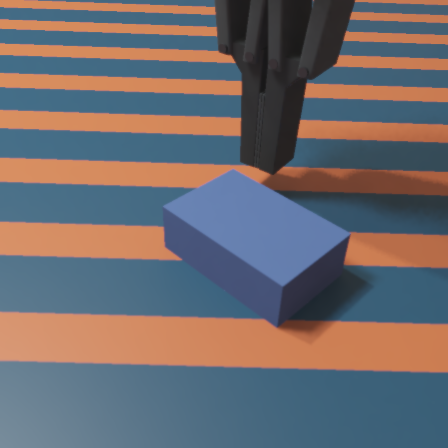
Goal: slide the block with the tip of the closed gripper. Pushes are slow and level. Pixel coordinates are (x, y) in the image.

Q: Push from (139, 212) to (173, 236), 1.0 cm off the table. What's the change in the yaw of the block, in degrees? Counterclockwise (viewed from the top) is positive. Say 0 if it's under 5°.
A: 12
